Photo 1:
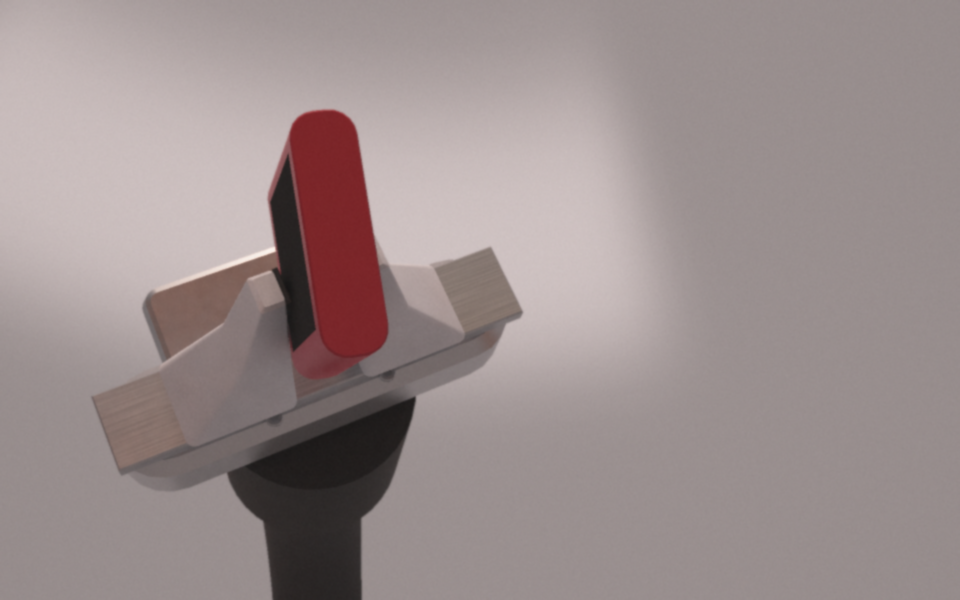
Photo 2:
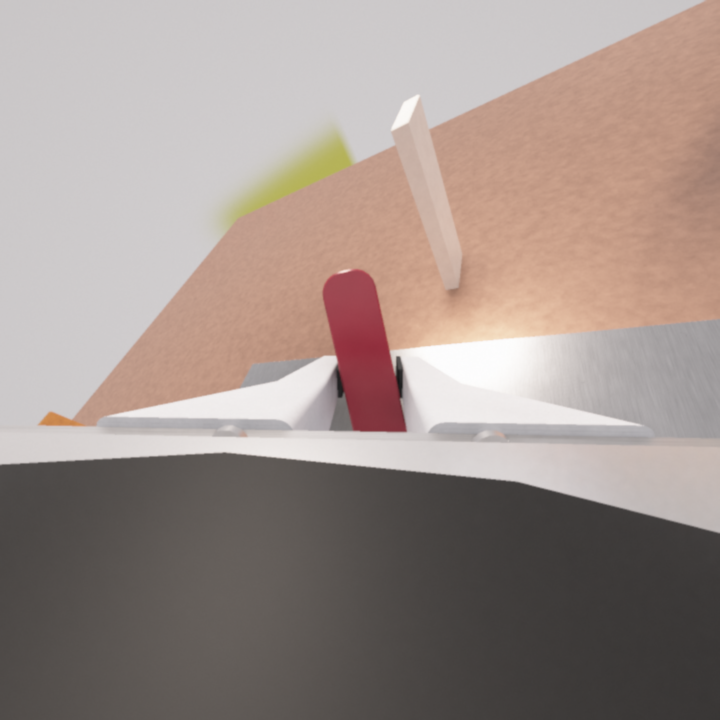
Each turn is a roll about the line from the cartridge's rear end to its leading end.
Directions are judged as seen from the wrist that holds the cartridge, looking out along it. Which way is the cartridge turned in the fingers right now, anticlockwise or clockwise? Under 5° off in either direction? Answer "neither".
anticlockwise
